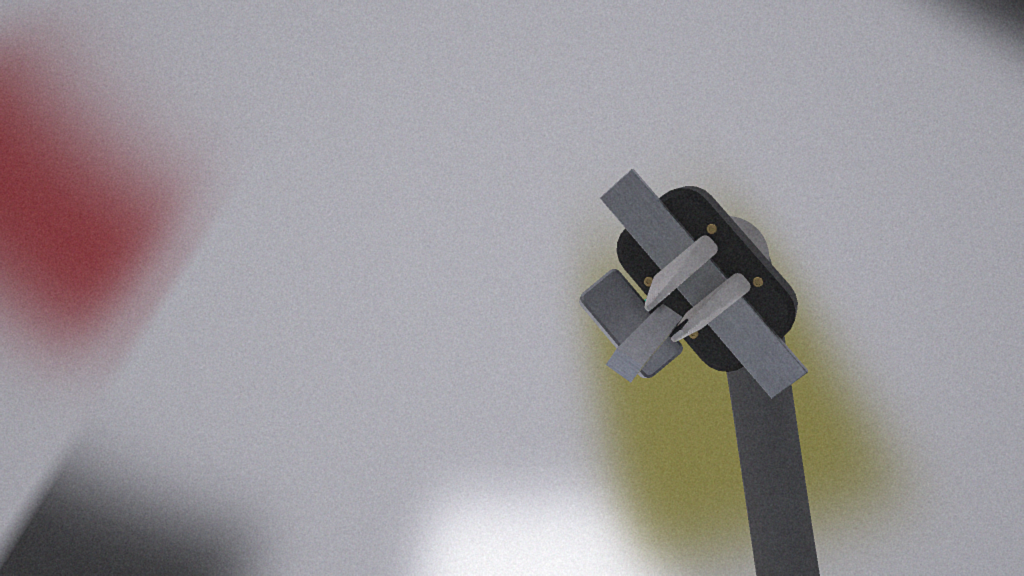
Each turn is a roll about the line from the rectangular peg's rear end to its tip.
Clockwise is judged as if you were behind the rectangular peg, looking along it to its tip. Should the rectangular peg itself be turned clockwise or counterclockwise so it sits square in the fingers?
Counterclockwise
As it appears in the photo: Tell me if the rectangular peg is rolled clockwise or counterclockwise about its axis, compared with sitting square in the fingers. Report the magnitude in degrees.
Counterclockwise, 15°
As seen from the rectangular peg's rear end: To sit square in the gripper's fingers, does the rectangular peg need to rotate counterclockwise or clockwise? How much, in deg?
Counterclockwise, 15°
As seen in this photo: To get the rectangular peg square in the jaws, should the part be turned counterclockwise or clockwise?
Clockwise
